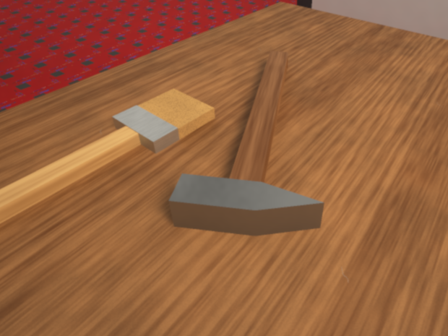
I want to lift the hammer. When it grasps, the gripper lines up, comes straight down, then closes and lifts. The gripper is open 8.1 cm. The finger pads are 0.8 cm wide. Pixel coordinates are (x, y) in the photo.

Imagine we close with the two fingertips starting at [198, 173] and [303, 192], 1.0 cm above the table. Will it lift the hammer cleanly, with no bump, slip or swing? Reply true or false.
true
